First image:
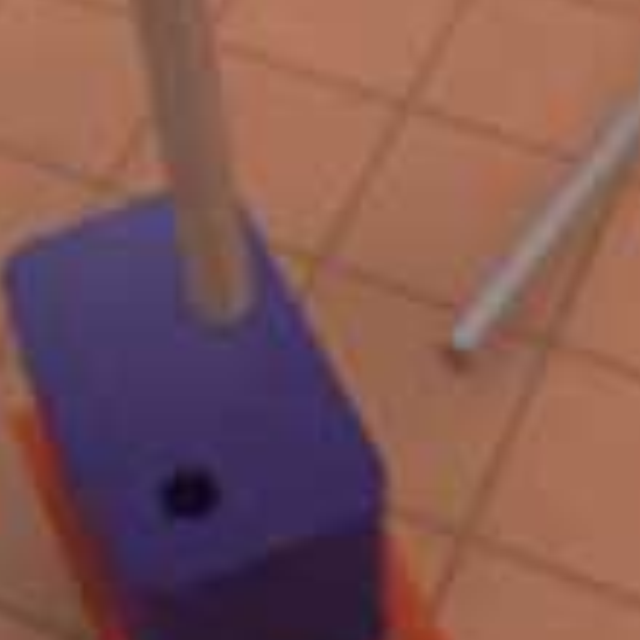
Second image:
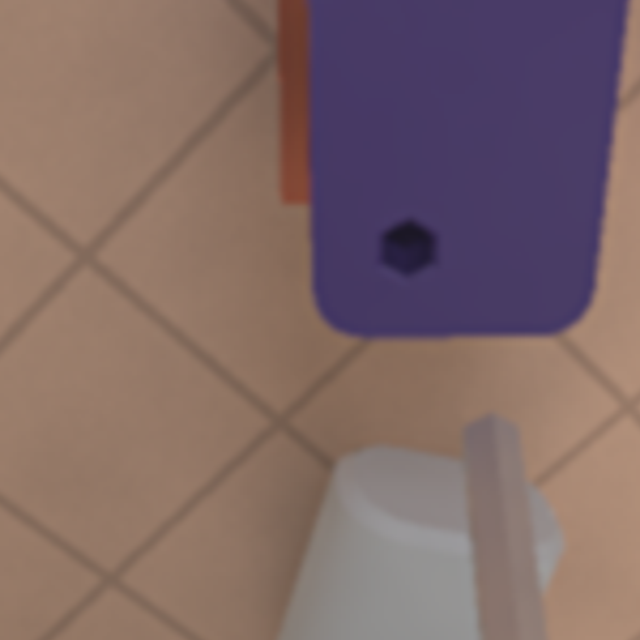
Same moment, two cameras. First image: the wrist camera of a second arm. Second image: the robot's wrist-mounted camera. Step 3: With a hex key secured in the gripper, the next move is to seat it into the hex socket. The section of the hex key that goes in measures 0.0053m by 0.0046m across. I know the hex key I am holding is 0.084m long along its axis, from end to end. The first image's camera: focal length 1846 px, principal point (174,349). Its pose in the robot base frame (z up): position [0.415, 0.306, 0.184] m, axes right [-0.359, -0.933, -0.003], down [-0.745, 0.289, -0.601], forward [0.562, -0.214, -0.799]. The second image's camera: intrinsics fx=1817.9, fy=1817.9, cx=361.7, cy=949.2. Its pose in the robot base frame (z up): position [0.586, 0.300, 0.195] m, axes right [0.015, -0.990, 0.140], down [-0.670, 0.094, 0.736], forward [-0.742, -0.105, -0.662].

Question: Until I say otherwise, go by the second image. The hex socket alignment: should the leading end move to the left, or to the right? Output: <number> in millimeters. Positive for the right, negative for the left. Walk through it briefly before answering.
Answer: Leading end at (490,438), hex socket at (408,251)
Gap along the axis ≈ 29.6 mm
Pushed straight in, it lands at (464,264)
Its miss has a component of 54.5 px to the right
Scale that way ≈ 10.68 px/mm
Offset = 54.5 / 10.68 = 5.1 mm
Answer: -5.1
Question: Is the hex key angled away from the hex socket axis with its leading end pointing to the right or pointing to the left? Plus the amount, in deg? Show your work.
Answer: Leading end at (490,438)
20 mm back along its center line: (506,580)
If it were straight, that would be at (511,583)
The difference has a component of 4.6 px to the left
At about 13.22 px/mm, that's 4.6 / 13.22 = 0.3 mm
Its tail end leans asin(0.3 / 20) = 1° that way, so its leading end points to the right
Answer: right, 1°
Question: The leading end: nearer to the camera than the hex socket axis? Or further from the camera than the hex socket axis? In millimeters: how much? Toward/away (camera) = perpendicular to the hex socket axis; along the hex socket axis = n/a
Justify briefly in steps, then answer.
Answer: The second image: leading end at (490,438), hex socket at (408,251)
The first image: leading end at (222,302), hex socket at (190,494)
Let g be the gap along the axis, d the offset away from the second image's camera, and s the offset to the right in the second image
s ≈ 5.1 mm
In the second image it looks 15.3 mm out along the axis: 0.46 g + 0.89 d - 0.03 s = 15.3
In the first image it looks 14.9 mm out along the axis: 0.51 g - 0.8 d + 0.32 s = 14.9
Solving: g = 29.4 mm, d = 2.2 mm
Answer: further, 2.2 mm
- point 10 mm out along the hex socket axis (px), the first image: (179,438)
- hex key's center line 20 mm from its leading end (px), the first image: (194,140)
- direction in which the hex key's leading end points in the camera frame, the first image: [0.13, 0.57, 0.81]
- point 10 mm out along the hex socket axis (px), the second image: (413,305)
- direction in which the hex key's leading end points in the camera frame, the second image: [-0.01, -0.73, 0.68]
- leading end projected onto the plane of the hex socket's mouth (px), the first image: (247,484)
